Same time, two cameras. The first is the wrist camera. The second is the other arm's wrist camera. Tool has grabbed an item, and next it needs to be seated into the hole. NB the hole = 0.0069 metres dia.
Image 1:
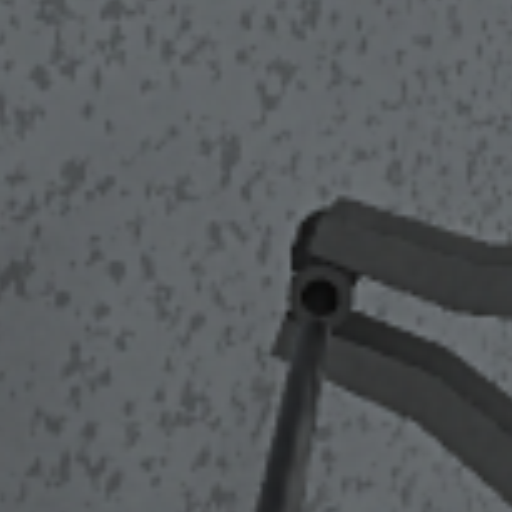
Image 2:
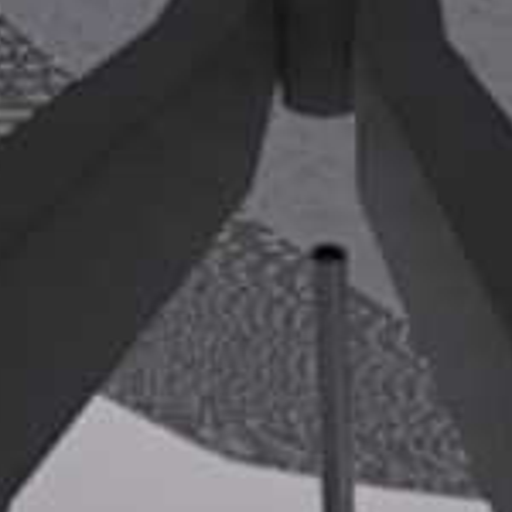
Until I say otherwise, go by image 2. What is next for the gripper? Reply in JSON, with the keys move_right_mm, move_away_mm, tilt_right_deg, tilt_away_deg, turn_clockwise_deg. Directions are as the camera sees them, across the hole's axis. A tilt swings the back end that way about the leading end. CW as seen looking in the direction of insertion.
{"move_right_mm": 0.0, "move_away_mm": 0.0, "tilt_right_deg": 0, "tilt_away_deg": 0, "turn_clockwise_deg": 0}
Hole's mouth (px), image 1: (320, 297)
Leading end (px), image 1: (313, 334)
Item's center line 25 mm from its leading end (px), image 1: (304, 378)
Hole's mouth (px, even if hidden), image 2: (324, 98)
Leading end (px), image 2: (327, 253)
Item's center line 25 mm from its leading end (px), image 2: (332, 384)
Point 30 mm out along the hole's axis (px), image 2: (328, 281)
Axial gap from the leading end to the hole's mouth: 25 mm
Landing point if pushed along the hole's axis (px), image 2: (324, 98)
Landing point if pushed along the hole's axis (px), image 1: (320, 297)
